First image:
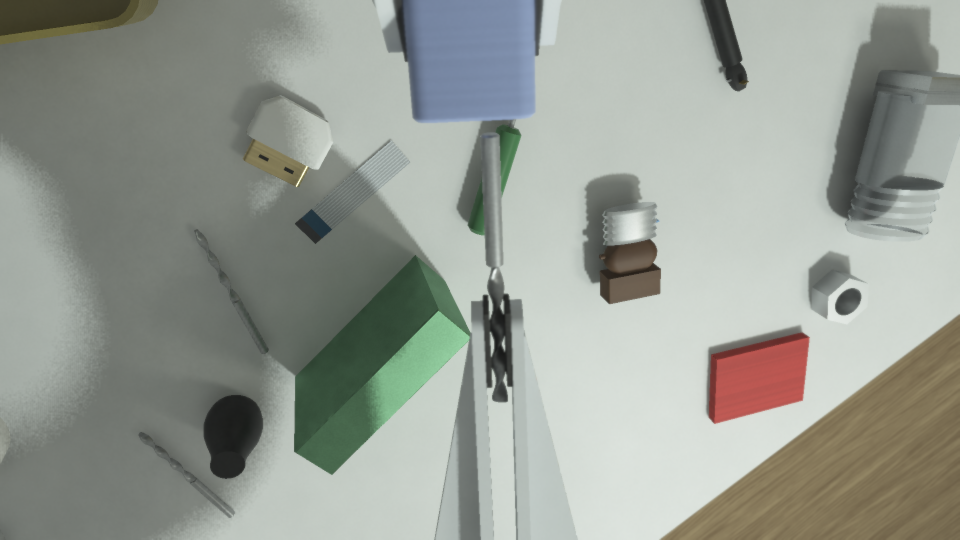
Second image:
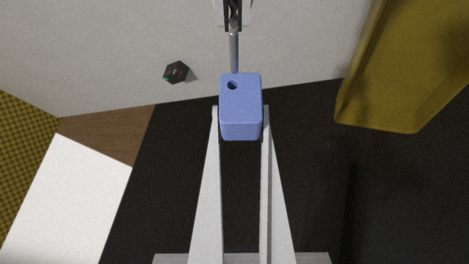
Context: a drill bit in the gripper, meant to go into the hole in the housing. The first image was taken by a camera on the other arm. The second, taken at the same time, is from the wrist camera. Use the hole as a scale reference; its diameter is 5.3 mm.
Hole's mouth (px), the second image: [232, 84]
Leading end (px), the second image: [234, 70]
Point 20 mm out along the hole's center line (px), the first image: [497, 198]
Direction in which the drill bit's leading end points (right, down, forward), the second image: [0.01, 0.38, 0.93]
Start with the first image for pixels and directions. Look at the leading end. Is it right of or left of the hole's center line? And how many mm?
Left, 1.1 mm
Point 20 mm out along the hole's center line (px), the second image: [231, 61]
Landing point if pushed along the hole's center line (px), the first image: [488, 98]
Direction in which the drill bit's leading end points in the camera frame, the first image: [-0.04, -0.92, -0.39]
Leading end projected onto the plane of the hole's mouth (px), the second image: [234, 78]
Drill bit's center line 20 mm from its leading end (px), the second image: [233, 45]
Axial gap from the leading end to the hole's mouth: 7.2 mm
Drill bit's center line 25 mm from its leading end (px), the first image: [494, 247]
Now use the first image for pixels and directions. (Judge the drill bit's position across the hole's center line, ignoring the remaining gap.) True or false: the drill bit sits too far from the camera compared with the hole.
True
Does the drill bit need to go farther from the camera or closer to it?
Closer to the camera, by 3.3 mm.
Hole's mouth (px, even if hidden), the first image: [493, 100]
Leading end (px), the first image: [489, 134]
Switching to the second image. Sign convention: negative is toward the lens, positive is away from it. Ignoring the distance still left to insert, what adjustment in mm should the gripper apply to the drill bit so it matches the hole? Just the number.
-3.3
